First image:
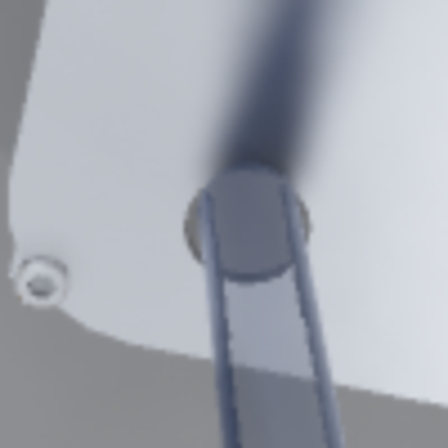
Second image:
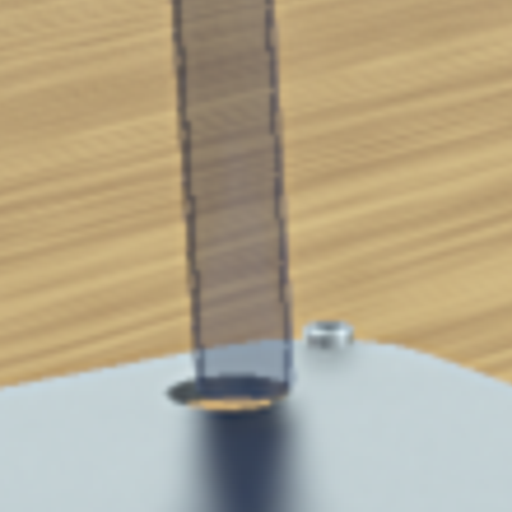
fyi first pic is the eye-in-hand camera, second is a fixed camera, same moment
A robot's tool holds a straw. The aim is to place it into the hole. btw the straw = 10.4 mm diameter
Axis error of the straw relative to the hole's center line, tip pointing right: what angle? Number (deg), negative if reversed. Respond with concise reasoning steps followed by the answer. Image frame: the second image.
Tip at [245, 383]
30 mm back along its center line: [229, 109]
If it were straight, that would be at [236, 100]
The difference has a component of 7.2 px left
At about 9.85 px/mm, that's 7.2 / 9.85 = 0.7 mm
Its back end leans asin(0.7 / 30) = 1° that way, so its tip points right
Answer: 1

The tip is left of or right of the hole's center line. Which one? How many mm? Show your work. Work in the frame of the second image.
Tip at [245, 383], hole at [228, 391]
Gap along the axis ≈ 1.4 mm
Pushed straight in, it lands at [245, 396]
Its miss has a component of 17.1 px right
Scale that way ≈ 9.6 px/mm
Offset = 17.1 / 9.6 = 1.8 mm
Answer: Right, 1.8 mm

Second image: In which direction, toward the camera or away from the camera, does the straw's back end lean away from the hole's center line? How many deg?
Toward, 6°

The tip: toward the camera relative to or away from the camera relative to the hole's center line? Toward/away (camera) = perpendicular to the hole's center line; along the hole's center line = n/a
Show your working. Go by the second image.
The second image: tip at [245, 383], hole at [228, 391]
The first image: tip at [248, 210], hole at [247, 228]
Let g be the gap along the axis, d the offset away from the second image's camera, and s the offset to the right in the second image
s ≈ 1.8 mm
In the second image it looks 0.8 mm out along the axis: 0.96 g + 0.27 d = 0.8
In the first image it looks -0.1 mm across the axis (right is positive): -0.64 d - 0.77 s = -0.1
Solving: g = 1.4 mm, d = -2.0 mm
Answer: Toward
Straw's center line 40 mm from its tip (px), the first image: [273, 375]
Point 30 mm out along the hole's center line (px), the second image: [218, 109]
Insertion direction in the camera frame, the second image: [0.01, 0.95, 0.32]
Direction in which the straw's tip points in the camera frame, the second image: [0.03, 0.91, 0.42]
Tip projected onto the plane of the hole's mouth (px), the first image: [248, 204]
